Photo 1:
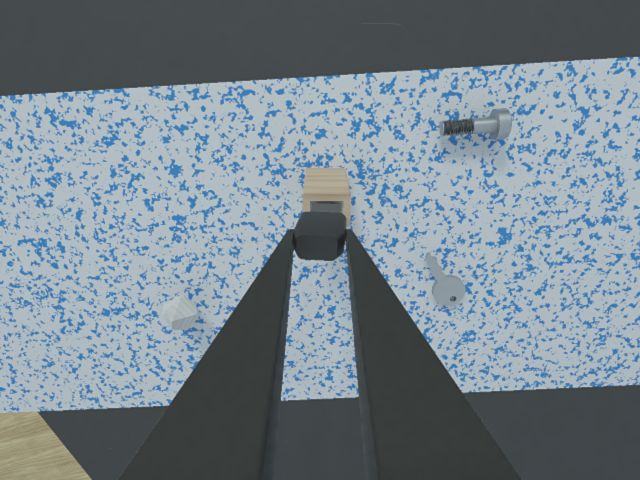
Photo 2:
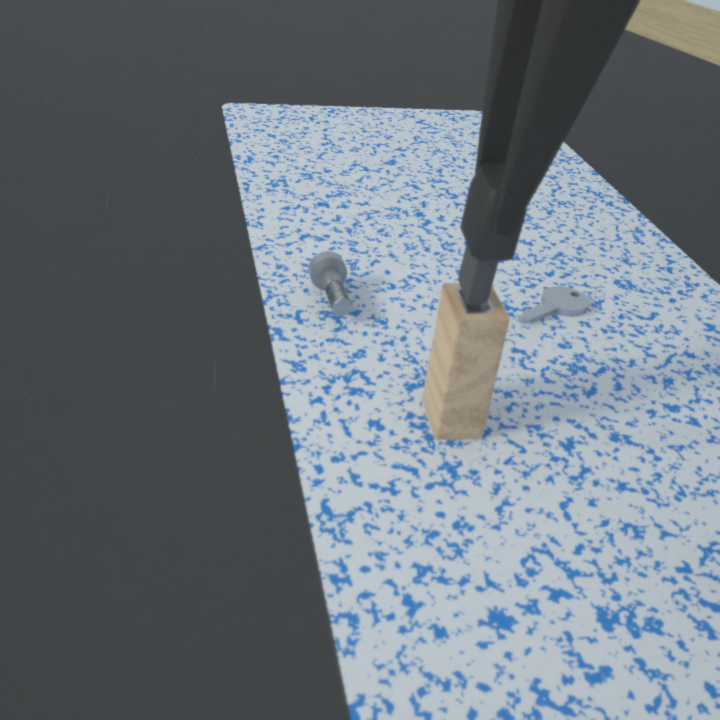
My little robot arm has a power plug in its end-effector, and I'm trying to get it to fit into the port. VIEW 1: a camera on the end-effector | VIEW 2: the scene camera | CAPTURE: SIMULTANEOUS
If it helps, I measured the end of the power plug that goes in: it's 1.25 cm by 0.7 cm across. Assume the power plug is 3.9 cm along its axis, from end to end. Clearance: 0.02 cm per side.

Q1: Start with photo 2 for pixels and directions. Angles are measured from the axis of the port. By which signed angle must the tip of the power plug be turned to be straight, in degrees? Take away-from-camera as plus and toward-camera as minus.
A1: -6°
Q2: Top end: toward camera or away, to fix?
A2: away
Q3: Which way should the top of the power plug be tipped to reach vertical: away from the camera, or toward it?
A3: away
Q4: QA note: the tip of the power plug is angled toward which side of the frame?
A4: Left
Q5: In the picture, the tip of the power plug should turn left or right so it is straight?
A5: right
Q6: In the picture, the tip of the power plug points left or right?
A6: left
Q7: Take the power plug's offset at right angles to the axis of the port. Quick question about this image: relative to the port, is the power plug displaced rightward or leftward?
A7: It's displaced leftward.
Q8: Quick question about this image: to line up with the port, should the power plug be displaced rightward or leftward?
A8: It should be displaced rightward.
